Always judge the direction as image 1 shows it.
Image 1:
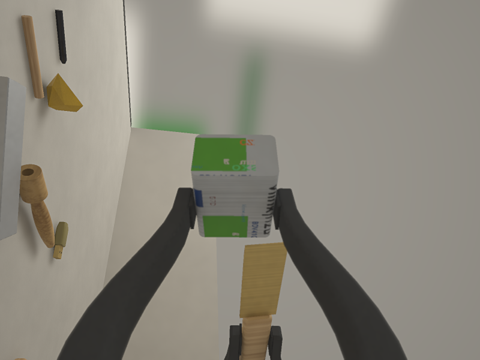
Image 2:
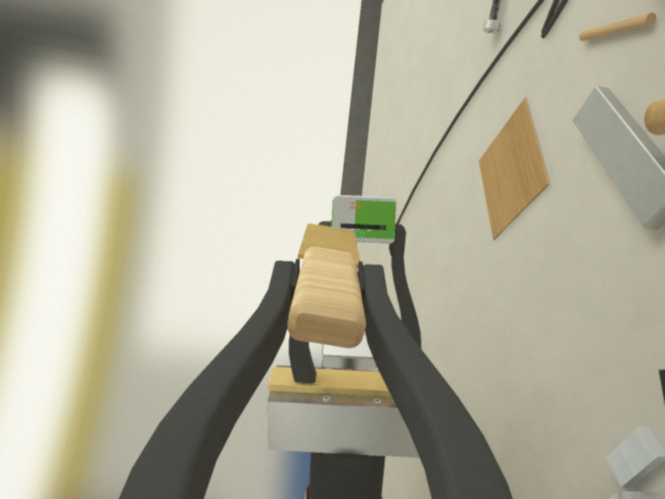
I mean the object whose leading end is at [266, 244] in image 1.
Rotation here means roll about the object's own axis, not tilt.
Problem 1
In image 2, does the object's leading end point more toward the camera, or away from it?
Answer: Away

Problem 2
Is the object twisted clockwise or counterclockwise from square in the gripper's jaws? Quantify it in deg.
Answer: Counterclockwise, 7.6 degrees

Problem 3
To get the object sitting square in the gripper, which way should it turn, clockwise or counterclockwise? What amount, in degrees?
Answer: Clockwise, 7.6 degrees
